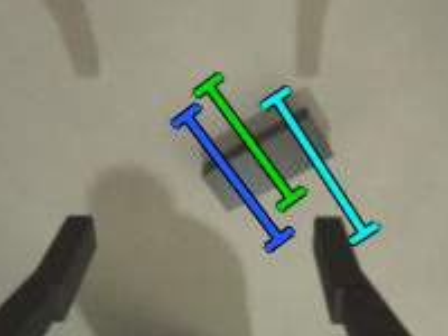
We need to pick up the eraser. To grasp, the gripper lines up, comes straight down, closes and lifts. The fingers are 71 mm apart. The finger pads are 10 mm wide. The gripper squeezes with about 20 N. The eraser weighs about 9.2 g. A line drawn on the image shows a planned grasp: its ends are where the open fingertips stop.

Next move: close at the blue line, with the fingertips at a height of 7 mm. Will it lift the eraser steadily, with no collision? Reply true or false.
true
